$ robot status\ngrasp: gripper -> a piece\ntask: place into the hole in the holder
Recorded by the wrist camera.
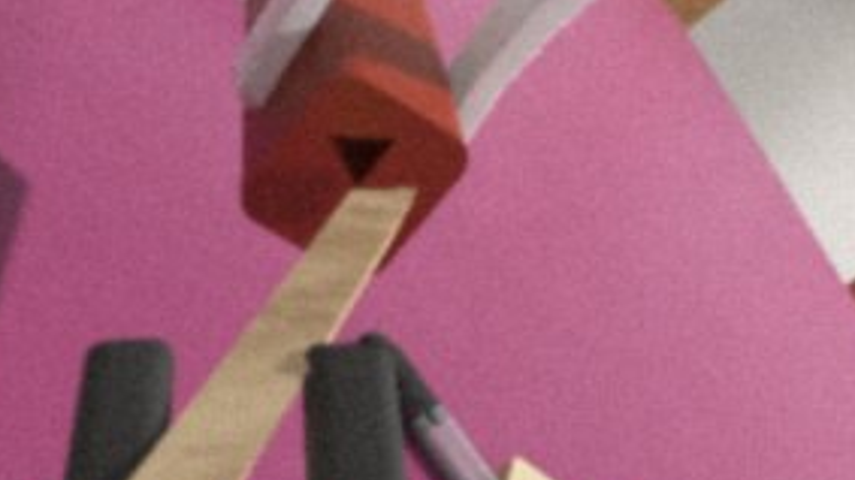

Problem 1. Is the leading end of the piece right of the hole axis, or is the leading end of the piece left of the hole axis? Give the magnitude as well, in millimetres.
2.1 mm right
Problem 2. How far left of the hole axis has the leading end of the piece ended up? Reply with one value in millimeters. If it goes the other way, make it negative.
-2.1
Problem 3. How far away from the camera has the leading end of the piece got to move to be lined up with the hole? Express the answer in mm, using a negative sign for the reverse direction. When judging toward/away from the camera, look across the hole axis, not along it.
-3.6
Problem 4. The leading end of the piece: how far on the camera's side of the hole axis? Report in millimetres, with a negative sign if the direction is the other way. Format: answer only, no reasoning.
-3.6
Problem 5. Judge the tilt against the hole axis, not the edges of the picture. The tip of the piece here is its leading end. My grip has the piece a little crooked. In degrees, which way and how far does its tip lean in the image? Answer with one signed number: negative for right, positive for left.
-14°
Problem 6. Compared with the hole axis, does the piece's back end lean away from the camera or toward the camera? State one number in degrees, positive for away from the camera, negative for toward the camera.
-14
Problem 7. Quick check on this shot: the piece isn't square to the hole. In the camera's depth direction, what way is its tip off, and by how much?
Away from the camera, 14°
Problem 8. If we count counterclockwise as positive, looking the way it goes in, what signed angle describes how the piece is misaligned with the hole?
11°
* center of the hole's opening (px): x=360, y=155
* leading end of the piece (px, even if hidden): x=386, y=206
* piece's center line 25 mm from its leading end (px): x=336, y=283
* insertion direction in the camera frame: [0.03, -0.38, 0.92]
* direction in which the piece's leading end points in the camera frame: [0.30, -0.17, 0.94]
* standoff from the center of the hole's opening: 6.2 mm
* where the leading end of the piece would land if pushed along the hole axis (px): x=382, y=179
